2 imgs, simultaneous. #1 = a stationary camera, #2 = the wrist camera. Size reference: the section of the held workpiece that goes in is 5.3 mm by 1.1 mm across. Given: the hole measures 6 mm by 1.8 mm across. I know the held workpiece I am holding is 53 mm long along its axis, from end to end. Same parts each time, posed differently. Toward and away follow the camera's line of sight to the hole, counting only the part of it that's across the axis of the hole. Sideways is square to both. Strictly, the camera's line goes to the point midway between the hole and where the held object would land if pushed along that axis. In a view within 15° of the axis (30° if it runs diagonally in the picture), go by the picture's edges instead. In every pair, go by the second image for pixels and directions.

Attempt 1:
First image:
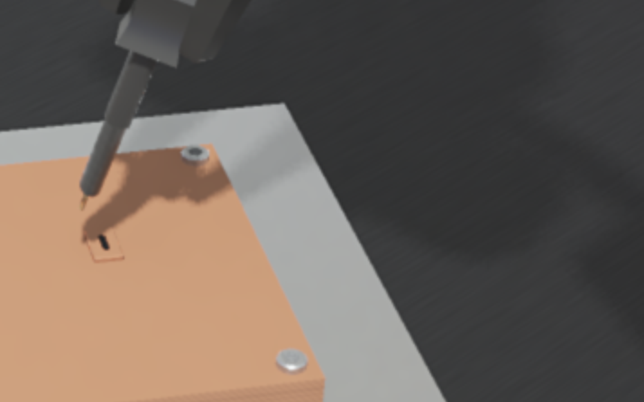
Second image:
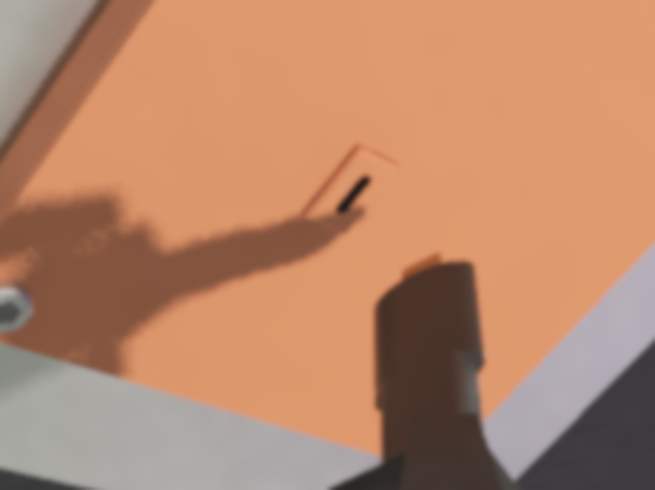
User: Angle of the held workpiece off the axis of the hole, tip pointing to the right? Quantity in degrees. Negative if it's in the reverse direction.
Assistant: 15
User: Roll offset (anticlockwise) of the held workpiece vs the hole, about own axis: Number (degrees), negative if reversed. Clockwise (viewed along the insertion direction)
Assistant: -20
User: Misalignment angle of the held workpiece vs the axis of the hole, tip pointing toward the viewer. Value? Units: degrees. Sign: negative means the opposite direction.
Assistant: -16

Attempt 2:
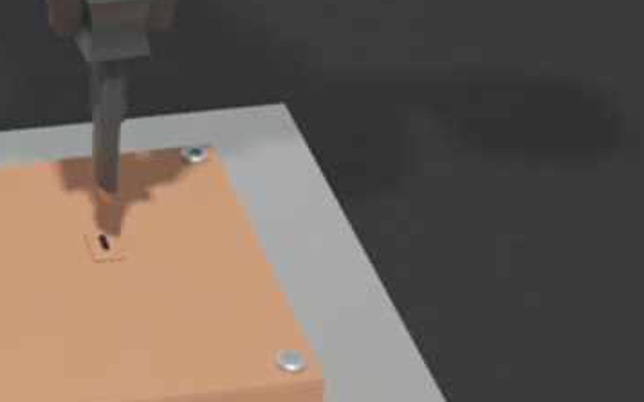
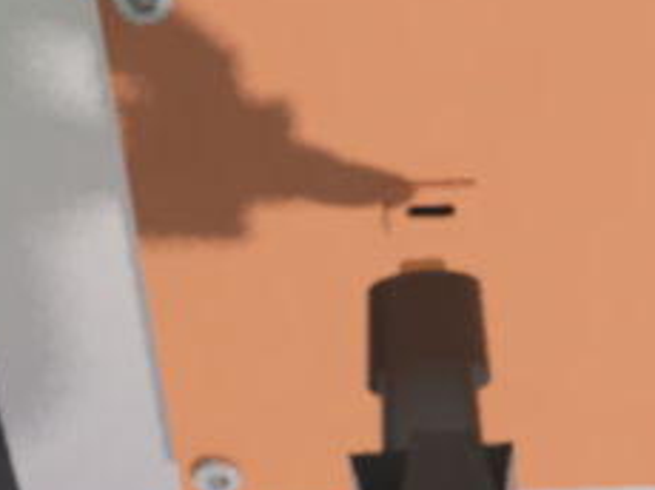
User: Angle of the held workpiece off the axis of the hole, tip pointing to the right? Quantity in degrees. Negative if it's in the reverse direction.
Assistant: 0
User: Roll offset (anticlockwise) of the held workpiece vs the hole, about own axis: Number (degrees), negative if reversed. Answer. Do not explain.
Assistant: 3
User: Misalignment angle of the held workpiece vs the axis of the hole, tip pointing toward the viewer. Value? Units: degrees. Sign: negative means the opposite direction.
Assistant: 0

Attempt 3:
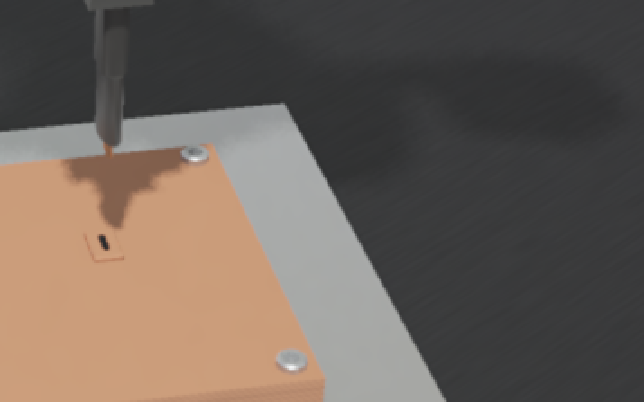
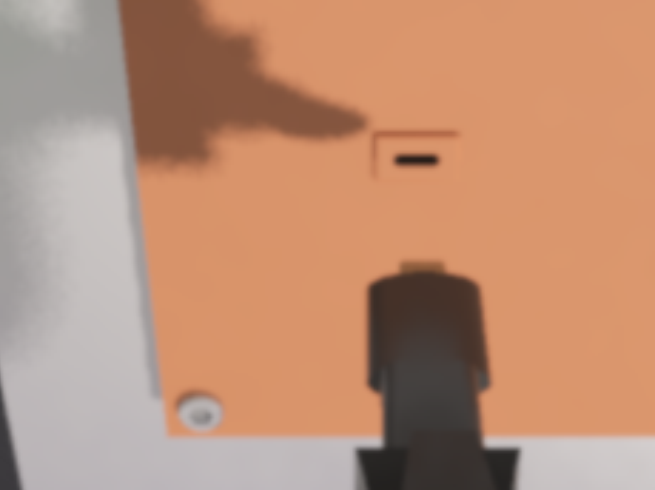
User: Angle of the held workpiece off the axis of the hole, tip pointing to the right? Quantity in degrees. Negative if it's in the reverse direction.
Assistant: 0
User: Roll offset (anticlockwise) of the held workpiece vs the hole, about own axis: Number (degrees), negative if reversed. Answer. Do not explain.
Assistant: 0
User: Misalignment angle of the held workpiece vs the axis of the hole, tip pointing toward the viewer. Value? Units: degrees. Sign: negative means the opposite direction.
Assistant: 0
